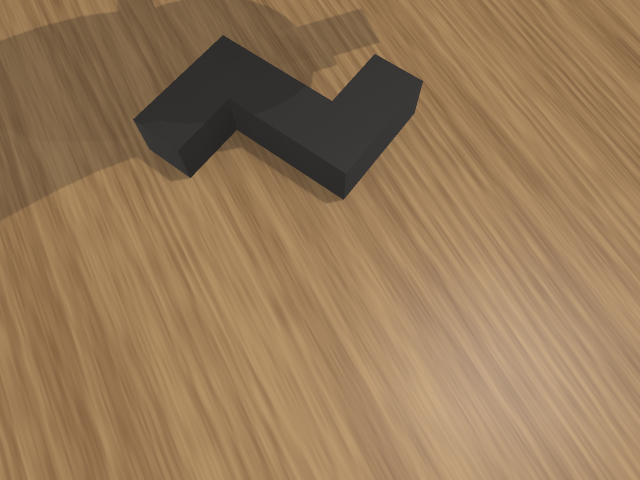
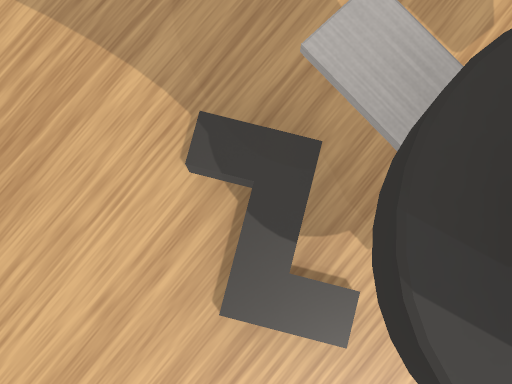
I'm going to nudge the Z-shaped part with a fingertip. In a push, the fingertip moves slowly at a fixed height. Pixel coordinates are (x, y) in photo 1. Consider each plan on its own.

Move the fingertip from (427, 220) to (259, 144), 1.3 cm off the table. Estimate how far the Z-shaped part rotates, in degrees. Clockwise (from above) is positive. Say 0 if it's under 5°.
29

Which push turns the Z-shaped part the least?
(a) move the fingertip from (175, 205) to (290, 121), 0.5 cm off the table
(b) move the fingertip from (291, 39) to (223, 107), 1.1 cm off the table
(a)

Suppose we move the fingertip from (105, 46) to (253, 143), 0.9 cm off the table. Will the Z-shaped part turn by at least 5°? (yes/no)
yes

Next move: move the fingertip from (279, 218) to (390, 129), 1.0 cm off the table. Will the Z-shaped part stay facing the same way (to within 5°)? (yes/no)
no

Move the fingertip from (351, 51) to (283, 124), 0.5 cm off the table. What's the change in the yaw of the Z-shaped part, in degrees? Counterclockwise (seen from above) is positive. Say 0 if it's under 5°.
0

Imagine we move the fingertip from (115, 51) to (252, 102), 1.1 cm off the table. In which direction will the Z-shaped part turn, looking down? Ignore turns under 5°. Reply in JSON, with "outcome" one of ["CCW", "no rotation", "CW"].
{"outcome": "no rotation"}

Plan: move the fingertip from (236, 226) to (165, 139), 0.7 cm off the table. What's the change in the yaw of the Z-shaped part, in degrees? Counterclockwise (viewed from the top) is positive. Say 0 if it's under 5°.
-19

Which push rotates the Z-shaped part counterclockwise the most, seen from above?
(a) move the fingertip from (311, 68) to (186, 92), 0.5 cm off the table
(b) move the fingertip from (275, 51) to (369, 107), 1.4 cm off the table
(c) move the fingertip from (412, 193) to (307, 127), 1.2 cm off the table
(a)

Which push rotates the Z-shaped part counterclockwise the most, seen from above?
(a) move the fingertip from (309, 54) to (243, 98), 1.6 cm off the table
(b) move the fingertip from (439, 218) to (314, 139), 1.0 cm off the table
(a)
